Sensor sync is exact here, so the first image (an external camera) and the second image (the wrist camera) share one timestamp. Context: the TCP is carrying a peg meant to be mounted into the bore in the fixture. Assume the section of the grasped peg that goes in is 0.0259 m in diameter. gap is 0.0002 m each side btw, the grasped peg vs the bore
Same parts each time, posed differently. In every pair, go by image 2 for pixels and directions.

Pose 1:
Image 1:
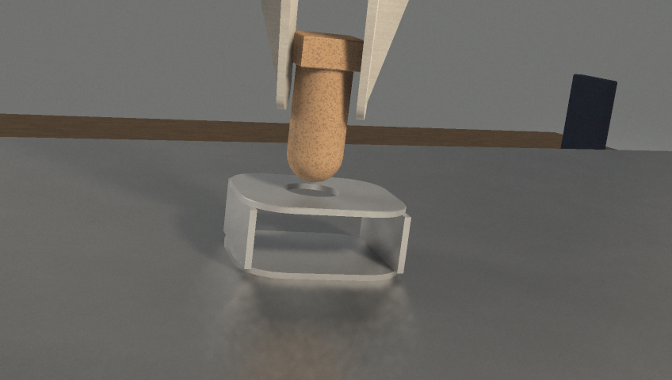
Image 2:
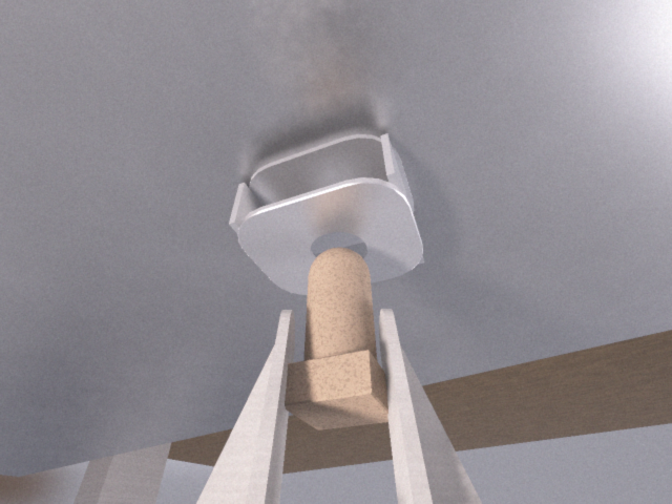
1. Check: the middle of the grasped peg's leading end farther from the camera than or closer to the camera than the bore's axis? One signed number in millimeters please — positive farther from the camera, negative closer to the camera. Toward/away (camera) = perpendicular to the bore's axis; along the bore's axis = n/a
-3.4
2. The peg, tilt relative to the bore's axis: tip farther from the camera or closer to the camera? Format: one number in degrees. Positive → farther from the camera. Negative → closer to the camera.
1
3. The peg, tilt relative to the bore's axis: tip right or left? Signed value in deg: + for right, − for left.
0
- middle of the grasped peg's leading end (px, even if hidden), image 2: [338, 255]

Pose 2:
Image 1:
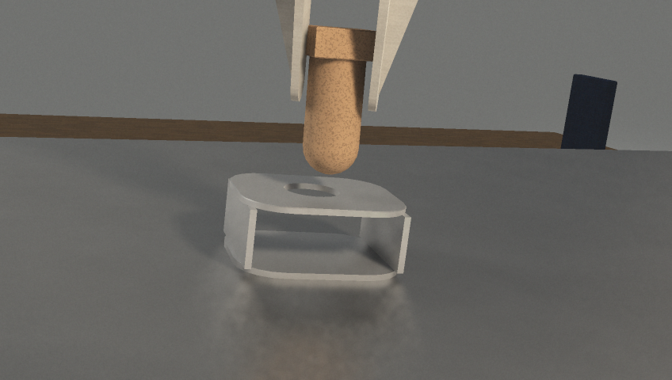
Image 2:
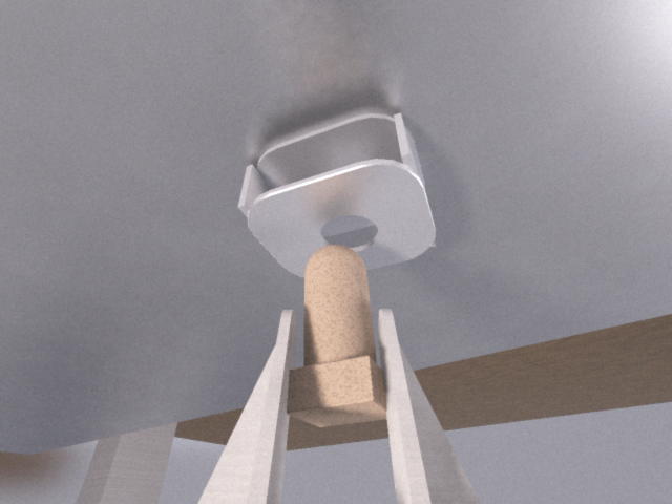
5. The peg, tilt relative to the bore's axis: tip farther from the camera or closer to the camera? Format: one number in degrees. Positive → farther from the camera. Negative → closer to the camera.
-1
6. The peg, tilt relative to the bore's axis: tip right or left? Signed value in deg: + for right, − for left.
-2
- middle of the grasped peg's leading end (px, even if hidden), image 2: [334, 250]

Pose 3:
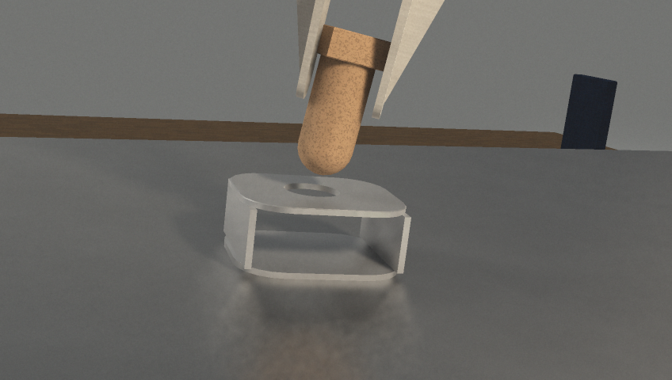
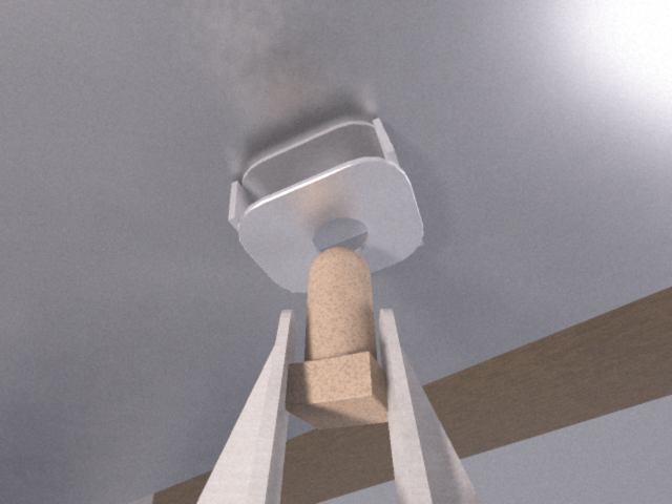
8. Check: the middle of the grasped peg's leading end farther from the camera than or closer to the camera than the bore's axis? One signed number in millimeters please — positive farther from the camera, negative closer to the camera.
0.6
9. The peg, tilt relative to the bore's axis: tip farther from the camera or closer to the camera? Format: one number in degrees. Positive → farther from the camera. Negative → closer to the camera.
-3
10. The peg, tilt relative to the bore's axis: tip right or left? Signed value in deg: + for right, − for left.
8
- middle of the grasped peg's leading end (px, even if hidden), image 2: [339, 254]

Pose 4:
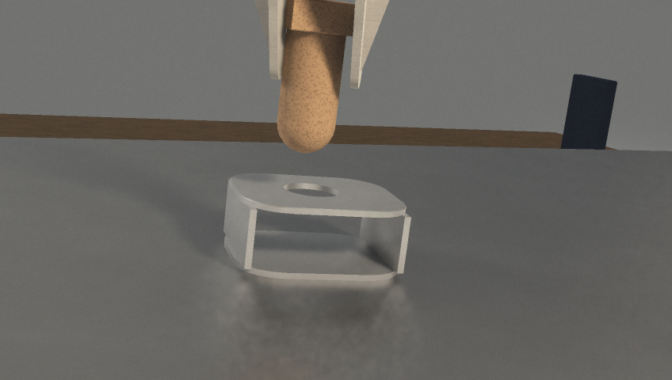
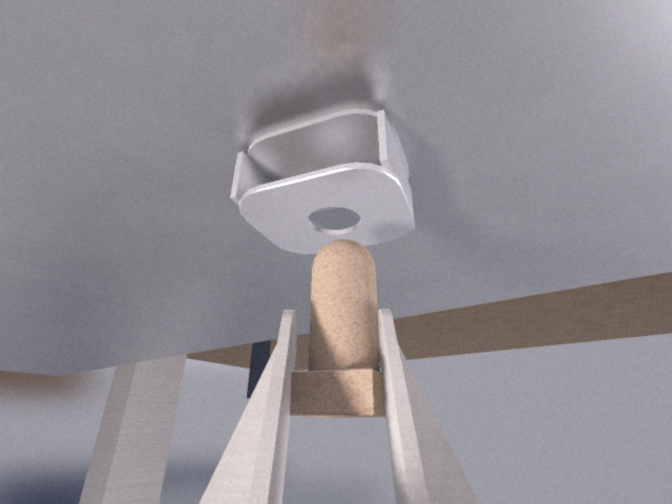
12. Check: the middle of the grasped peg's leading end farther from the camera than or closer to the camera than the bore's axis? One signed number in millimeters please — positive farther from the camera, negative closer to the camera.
-15.7
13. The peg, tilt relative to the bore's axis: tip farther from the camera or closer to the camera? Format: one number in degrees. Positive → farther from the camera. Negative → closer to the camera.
0
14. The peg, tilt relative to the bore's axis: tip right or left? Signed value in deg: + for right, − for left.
0
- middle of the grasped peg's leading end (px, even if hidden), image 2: [343, 243]
